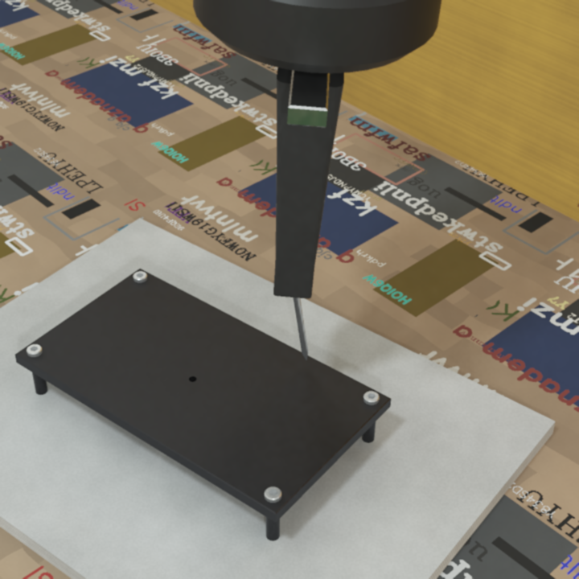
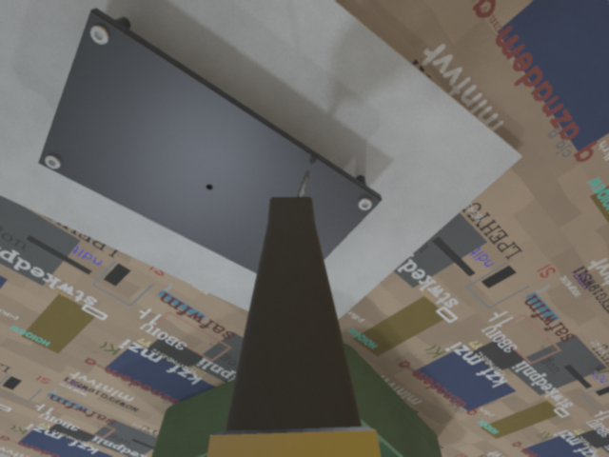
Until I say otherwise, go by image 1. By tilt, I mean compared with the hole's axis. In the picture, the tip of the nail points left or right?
right

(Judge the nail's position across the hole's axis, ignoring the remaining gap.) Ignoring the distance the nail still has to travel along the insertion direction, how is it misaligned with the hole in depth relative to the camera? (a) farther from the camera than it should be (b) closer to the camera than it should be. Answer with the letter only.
a

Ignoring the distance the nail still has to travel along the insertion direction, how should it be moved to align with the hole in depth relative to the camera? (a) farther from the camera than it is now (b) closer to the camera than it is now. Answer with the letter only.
b

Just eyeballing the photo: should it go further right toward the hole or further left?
It should go further left.

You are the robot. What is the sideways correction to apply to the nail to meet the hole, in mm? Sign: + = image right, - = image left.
-44.1 mm

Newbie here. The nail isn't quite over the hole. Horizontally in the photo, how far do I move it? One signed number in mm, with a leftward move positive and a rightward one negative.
+44.1 mm
